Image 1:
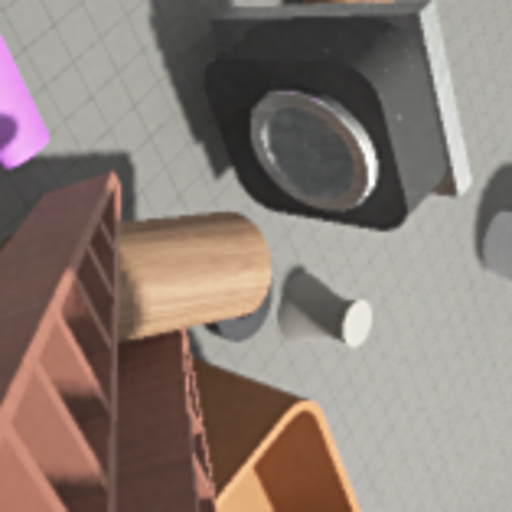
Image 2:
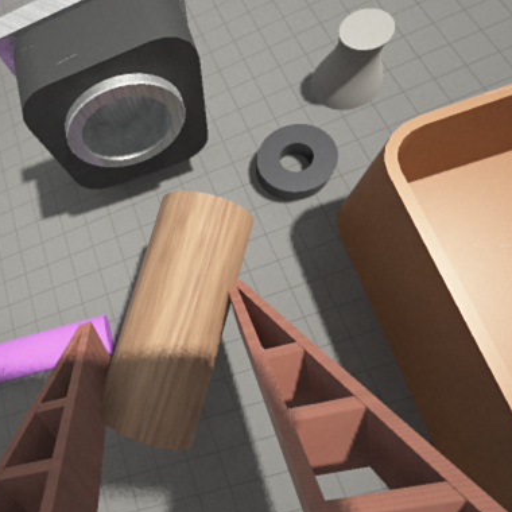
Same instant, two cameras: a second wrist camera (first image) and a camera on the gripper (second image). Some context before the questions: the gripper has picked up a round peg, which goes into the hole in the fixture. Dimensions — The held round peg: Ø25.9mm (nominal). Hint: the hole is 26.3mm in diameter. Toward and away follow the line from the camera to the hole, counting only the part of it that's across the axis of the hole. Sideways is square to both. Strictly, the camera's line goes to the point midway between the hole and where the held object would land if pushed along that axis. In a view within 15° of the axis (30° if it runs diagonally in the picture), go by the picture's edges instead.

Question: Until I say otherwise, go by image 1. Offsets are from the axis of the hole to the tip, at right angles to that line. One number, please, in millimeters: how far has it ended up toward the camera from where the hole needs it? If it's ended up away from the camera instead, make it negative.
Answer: -16.3 mm

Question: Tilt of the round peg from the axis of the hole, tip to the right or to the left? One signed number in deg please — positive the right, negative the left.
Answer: +25

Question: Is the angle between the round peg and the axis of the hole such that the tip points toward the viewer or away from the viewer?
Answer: Away

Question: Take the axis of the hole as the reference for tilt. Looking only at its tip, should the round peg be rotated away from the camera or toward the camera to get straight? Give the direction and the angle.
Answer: Toward the camera, 21°

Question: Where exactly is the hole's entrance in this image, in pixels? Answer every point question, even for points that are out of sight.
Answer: (307, 153)

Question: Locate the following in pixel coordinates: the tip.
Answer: (231, 263)

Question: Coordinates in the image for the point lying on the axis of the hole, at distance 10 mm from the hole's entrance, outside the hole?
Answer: (283, 177)

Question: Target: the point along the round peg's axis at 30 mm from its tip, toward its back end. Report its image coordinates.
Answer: (138, 278)

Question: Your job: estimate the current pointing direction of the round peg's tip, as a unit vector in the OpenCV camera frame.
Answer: [0.77, -0.09, 0.63]

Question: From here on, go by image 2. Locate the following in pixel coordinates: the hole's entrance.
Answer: (126, 131)

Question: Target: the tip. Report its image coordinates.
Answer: (206, 211)

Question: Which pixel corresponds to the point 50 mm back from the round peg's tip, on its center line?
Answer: (154, 387)

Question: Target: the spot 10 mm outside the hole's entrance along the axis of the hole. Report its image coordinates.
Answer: (134, 160)

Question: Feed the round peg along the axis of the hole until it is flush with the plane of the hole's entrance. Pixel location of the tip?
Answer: (181, 130)

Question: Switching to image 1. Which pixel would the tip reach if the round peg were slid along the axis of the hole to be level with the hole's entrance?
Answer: (295, 198)

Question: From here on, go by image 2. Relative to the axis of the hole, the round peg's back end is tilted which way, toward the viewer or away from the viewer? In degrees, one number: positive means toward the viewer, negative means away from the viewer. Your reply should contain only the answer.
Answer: -3

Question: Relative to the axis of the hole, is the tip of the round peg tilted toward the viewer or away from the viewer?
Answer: Toward

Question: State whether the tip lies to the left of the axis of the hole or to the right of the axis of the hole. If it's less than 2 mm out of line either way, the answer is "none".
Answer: Right

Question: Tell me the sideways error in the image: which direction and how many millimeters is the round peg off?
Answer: Right, 15.2 mm
